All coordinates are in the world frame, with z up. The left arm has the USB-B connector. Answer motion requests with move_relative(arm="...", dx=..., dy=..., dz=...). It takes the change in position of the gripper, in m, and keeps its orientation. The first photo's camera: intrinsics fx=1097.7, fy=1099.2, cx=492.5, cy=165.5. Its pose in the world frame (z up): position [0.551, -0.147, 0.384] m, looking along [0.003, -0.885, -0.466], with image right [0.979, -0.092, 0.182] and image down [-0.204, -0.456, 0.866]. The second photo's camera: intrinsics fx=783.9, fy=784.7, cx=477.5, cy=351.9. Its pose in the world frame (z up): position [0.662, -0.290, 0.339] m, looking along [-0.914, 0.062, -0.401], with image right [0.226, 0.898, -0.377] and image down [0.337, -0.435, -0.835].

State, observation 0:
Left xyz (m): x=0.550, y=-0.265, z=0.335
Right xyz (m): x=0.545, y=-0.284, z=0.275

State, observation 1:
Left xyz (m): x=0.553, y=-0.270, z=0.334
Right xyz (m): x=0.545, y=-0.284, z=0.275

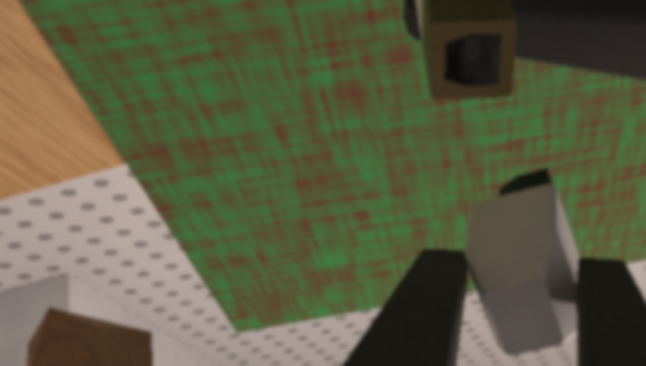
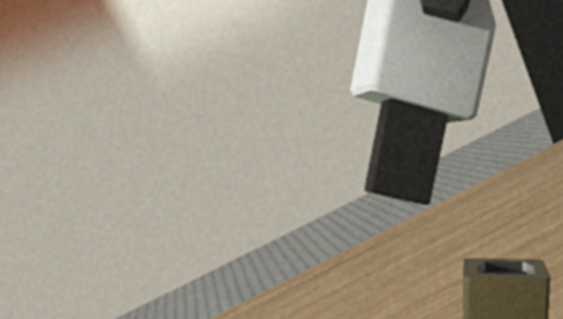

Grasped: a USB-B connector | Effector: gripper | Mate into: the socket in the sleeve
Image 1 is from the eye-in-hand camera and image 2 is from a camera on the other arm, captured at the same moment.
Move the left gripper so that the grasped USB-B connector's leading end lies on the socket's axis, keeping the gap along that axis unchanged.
move_relative(arm="left", dx=-0.004, dy=0.016, dz=-0.007)
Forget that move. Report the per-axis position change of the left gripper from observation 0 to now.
x=0.003, y=-0.005, z=-0.001
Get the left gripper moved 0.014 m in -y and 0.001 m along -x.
move_relative(arm="left", dx=-0.001, dy=-0.014, dz=0.000)
